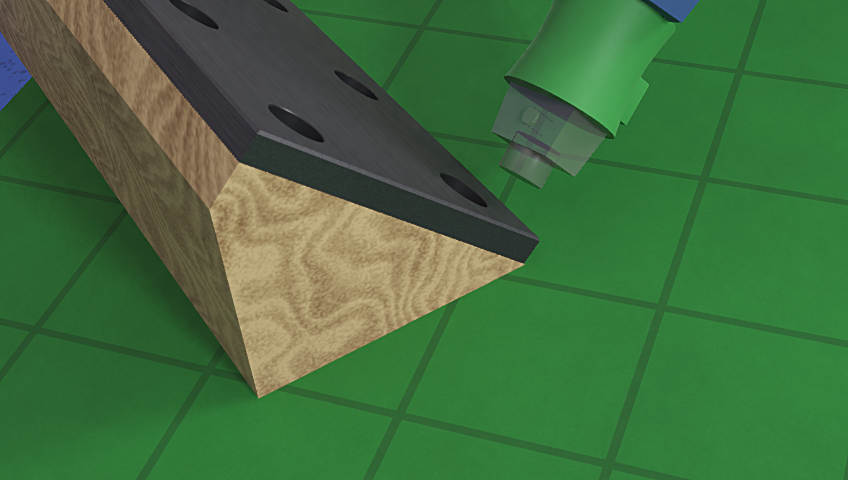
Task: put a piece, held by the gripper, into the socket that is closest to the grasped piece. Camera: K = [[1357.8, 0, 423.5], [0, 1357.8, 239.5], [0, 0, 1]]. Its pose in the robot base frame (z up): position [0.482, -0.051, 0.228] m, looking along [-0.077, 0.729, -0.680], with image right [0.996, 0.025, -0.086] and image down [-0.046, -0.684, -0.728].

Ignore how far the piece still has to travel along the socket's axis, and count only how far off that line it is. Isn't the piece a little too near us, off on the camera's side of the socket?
No
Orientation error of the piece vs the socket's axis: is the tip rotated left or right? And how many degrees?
5° right
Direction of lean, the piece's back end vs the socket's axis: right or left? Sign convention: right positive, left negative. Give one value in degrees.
-5
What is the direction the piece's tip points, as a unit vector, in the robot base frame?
[-0.53, -0.61, -0.59]
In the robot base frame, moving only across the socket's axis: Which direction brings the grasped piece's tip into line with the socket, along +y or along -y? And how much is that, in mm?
1.4 mm -y
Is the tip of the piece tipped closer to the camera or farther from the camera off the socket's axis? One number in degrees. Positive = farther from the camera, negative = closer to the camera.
-14
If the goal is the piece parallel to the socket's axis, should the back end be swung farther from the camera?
no
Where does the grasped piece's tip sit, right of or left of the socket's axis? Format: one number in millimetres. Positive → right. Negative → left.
9.1
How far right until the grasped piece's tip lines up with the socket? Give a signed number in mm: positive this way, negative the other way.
-9.1
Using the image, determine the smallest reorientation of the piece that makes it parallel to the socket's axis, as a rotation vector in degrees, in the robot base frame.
[12, -1, -9]
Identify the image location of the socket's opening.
(464, 190)
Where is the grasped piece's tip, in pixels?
(519, 177)
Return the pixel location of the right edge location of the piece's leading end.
(540, 188)
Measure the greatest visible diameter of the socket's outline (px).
57
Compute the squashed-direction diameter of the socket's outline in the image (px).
11
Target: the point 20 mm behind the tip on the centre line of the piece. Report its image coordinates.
(560, 104)
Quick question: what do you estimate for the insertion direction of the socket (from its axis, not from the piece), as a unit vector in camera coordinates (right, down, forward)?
[-0.54, 0.80, 0.24]
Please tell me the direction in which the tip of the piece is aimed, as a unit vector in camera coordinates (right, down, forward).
[-0.49, 0.87, -0.01]
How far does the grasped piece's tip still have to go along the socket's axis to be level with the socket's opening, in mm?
9.0 mm
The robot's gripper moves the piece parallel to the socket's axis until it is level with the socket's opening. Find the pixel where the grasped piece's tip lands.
(498, 207)
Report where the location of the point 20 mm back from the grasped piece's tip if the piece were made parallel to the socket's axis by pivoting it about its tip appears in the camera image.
(567, 107)
